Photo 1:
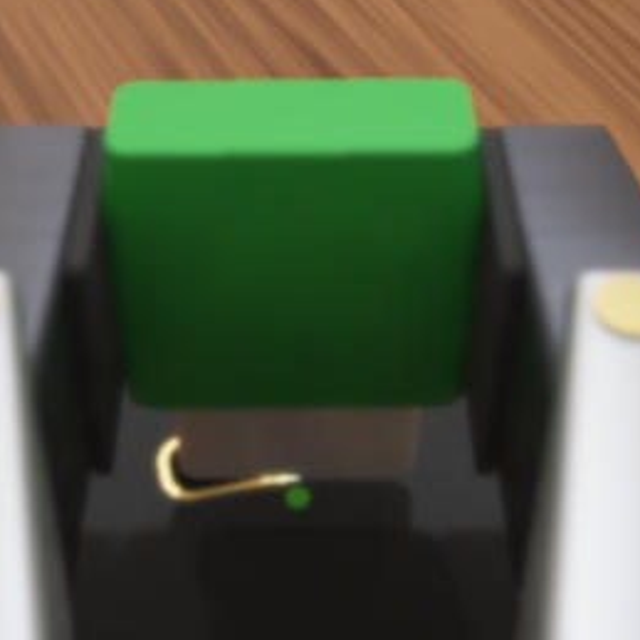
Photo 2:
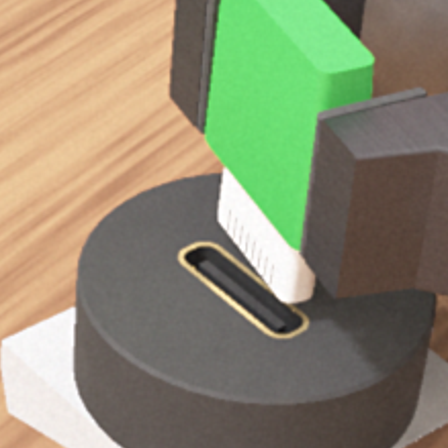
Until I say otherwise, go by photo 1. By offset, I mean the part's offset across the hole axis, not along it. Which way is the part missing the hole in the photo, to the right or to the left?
It's missing it to the right.
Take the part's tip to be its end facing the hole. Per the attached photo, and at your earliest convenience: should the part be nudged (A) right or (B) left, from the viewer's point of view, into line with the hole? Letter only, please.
B
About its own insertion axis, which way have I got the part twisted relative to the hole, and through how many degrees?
Clockwise, through 13 degrees.
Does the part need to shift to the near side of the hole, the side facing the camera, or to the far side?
far
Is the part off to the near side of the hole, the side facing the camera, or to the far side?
near
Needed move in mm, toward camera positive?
-3.5 mm
